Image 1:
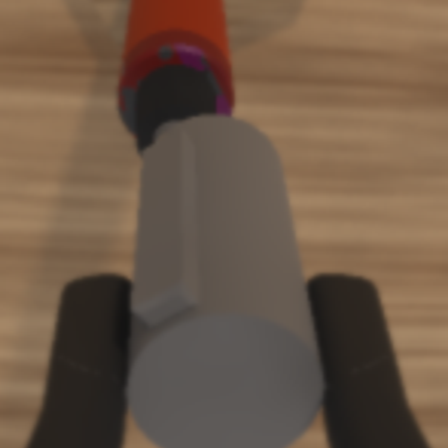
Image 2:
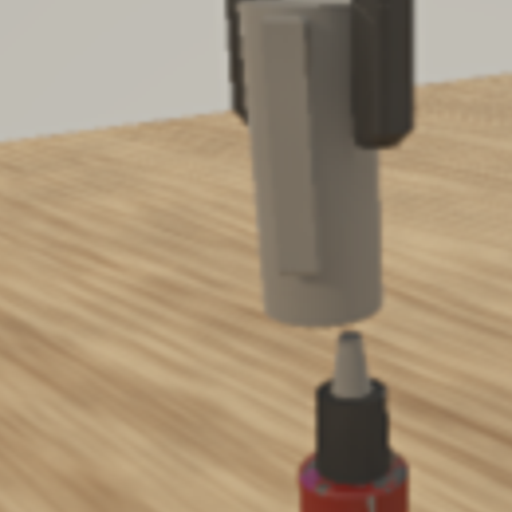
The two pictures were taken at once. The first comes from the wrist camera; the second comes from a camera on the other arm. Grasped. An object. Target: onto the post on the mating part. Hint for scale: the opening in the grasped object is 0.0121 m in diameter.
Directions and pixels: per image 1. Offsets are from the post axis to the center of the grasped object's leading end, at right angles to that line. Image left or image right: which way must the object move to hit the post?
Image left
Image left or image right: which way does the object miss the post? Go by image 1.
Image right
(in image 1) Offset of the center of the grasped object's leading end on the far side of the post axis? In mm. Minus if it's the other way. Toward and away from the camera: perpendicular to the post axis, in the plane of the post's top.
-0.6
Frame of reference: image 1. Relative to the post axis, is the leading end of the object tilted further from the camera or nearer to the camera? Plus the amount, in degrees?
1° further
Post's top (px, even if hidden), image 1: x=174, y=171
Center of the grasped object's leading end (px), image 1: x=212, y=178
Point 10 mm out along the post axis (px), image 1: x=174, y=215
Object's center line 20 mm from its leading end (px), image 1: x=218, y=275
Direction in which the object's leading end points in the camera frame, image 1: [0.00, -0.41, 0.91]
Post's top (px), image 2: x=350, y=335
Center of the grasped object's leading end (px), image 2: x=323, y=307
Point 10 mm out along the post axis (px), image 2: x=348, y=261
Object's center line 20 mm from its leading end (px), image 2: x=315, y=154
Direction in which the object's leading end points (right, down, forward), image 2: [0.02, 0.90, 0.43]
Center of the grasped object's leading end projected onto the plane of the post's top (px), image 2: x=324, y=328
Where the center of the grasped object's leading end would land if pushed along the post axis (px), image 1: x=211, y=165
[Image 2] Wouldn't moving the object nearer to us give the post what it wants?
Yes
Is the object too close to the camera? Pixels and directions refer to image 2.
No.
